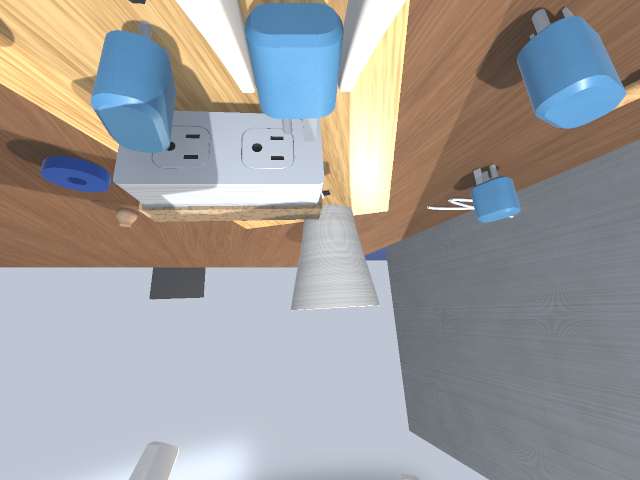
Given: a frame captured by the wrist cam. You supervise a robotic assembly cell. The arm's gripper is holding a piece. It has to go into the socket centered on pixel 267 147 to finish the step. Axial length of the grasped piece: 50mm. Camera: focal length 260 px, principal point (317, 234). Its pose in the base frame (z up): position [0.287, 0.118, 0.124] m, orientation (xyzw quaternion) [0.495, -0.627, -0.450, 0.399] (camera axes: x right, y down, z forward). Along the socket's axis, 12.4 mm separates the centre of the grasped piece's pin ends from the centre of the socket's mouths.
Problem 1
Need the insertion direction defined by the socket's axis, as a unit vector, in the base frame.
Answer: [-0.96, 0.30, 0.00]

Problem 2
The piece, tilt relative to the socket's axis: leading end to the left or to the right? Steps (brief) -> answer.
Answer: Leading end at (299, 131)
50 mm back along its center line: (294, 19)
If it were straight, that would be at (305, 31)
The difference has a component of 10.4 px to the left
At about 3.0 px/mm, that's 10.4 / 3.0 = 3.5 mm
Its rear end leans asin(3.5 / 50) = 4° that way, so its leading end points to the right
=> Right

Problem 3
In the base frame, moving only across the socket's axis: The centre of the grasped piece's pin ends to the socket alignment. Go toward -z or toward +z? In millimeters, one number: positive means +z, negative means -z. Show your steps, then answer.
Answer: Move to the right ≈ -16.8 mm, along [-0.30, -0.96, -0.01]
Move away from the viewer ≈ -1.4 mm, along [0.00, 0.01, -1.00]
z: -16.8 × -0.01 + -1.4 × -1.0 = 1.6 mm
=> 1.6

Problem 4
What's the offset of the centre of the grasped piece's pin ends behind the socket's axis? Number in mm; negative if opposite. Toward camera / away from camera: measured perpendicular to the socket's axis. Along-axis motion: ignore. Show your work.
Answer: Leading end at (299, 131), socket at (267, 147)
Gap along the axis ≈ 12.4 mm
Pushed straight in, it lands at (298, 145)
Its miss has a component of 2.3 px away from the viewer
Scale that way ≈ 1.56 px/mm
Offset = 2.3 / 1.56 = 1.5 mm
=> 1.5

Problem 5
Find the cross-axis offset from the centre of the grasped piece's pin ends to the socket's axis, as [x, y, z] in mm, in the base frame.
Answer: [5.0, 16.0, 1.6]

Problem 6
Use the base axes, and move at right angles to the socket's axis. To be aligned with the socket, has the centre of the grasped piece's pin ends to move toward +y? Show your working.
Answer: Move to the right ≈ -16.8 mm, along [-0.30, -0.96, -0.01]
Move away from the viewer ≈ -1.4 mm, along [0.00, 0.01, -1.00]
y: -16.8 × -0.96 + -1.4 × 0.01 = 16.1 mm
=> Yes

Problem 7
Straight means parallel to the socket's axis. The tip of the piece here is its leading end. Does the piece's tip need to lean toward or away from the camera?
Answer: It needs to lean away from the camera.
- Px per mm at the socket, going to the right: 1.8
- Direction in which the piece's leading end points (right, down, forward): [-0.03, 0.38, 0.92]
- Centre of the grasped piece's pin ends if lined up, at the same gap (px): (266, 133)
